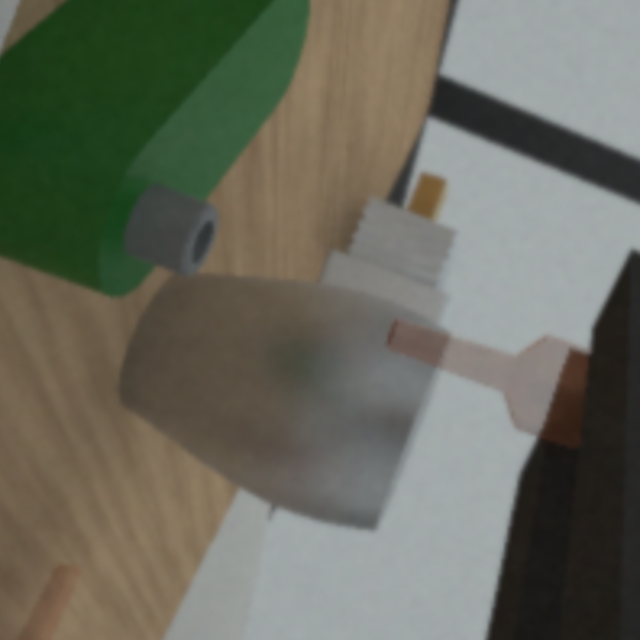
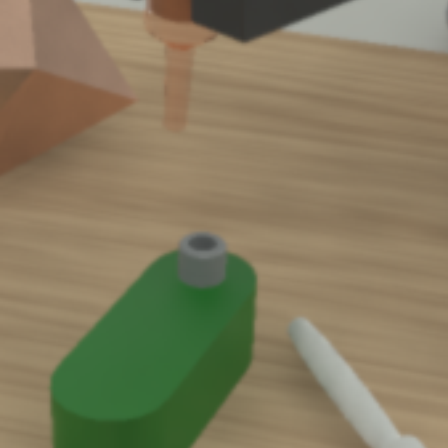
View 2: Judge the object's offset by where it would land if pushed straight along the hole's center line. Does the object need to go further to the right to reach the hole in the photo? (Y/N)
Y

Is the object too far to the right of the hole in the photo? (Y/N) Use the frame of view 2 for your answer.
N

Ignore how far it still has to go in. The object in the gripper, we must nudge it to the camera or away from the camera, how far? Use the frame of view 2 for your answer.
To the camera, 1 mm.

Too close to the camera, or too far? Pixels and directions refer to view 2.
Too far.

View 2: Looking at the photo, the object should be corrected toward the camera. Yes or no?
Yes

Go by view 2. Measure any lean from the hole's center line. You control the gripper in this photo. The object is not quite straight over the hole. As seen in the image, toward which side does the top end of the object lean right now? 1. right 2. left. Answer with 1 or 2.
1

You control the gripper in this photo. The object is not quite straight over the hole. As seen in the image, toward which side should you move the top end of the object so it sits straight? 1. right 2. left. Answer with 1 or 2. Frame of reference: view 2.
2

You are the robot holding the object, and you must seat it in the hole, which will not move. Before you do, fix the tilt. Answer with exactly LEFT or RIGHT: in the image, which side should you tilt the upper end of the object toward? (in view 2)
LEFT
